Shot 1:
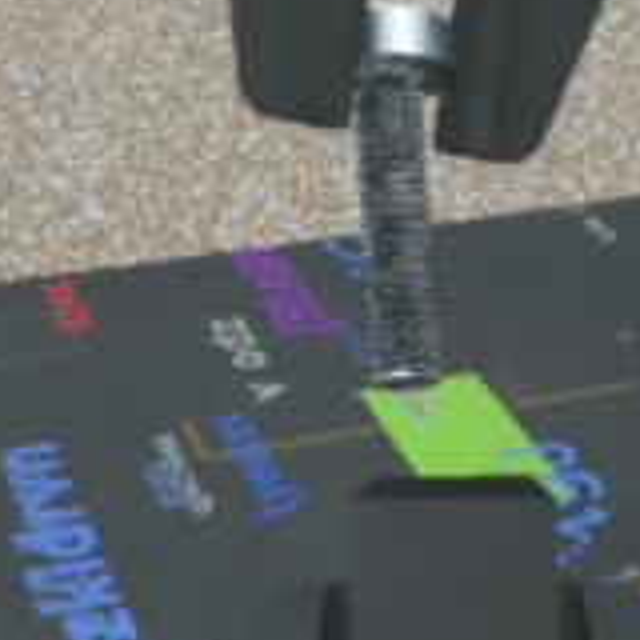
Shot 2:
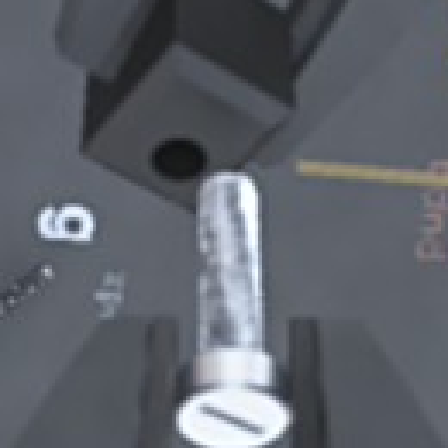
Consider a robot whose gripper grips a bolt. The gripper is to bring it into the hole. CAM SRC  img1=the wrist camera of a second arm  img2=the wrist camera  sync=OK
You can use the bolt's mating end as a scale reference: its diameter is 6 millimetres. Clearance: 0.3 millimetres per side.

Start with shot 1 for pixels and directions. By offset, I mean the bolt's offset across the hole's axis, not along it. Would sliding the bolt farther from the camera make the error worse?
No
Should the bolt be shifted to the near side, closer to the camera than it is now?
No
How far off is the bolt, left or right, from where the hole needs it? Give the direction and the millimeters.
3.1 mm left
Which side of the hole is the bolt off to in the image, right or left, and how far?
Left, 3.1 mm
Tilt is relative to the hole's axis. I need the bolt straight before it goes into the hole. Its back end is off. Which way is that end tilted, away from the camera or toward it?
Away from the camera.
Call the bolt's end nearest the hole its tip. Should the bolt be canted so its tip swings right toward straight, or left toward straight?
Left
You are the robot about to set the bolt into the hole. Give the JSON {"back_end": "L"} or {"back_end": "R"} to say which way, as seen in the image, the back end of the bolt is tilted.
{"back_end": "L"}
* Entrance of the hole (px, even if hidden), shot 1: (445, 484)
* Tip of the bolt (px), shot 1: (406, 384)
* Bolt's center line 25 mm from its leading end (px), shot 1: (386, 81)
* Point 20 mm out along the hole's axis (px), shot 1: (442, 245)
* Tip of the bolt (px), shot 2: (228, 191)
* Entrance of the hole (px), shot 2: (179, 160)
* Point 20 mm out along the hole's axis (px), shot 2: (176, 290)
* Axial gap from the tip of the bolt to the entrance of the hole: 7.7 mm
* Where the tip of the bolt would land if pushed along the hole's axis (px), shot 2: (228, 143)
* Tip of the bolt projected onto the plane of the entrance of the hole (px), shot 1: (407, 480)
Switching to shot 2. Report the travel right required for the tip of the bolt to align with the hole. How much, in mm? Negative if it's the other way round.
-5.4
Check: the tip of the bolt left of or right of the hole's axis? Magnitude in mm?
Right, 5.4 mm
